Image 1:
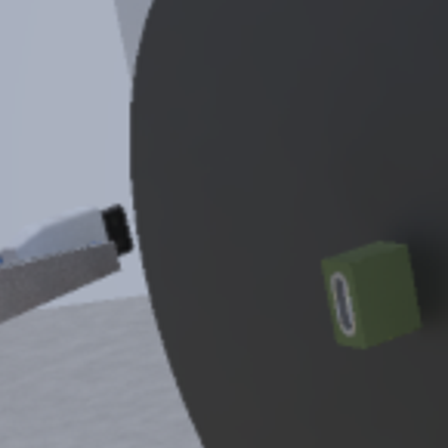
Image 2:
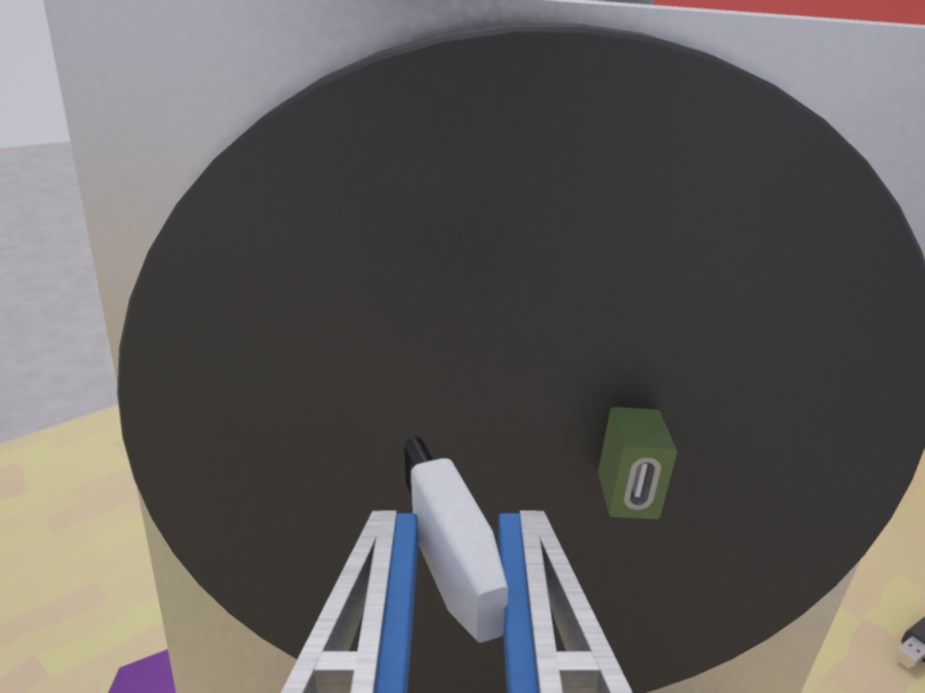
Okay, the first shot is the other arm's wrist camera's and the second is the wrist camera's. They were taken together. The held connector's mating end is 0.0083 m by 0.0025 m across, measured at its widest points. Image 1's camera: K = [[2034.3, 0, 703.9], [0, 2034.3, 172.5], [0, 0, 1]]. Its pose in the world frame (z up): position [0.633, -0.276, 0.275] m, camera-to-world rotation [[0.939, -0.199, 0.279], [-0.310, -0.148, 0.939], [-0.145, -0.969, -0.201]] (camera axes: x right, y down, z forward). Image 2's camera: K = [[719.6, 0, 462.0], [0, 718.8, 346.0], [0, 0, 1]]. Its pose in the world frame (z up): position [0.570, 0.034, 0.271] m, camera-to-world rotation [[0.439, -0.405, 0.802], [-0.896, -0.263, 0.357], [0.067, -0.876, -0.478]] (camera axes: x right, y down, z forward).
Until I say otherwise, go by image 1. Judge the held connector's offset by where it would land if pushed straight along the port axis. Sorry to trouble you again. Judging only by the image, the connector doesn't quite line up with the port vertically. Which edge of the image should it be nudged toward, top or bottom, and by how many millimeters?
Bottom, 22.5 mm
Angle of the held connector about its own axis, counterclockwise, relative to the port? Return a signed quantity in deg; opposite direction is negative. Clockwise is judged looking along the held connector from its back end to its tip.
4
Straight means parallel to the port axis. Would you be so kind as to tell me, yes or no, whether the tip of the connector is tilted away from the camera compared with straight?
Yes
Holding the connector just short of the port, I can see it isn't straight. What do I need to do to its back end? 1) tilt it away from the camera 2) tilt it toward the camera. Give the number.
1
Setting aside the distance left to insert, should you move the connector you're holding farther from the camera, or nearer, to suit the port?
Nearer
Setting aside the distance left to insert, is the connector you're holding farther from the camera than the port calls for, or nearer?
Farther
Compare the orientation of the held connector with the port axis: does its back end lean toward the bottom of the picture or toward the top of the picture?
down
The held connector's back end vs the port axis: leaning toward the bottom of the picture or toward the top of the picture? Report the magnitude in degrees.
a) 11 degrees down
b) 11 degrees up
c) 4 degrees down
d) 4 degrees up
c
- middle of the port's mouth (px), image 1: (343, 304)
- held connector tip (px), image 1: (124, 227)
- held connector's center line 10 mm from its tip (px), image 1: (83, 243)
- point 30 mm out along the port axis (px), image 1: (178, 361)
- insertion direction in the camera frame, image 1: [0.71, -0.24, 0.66]
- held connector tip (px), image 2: (413, 461)
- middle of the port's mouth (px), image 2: (642, 484)
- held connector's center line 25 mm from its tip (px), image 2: (489, 609)
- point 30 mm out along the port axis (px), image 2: (695, 642)
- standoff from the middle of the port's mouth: 16.1 mm
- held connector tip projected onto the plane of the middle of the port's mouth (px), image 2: (420, 394)
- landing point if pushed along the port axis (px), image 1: (209, 203)
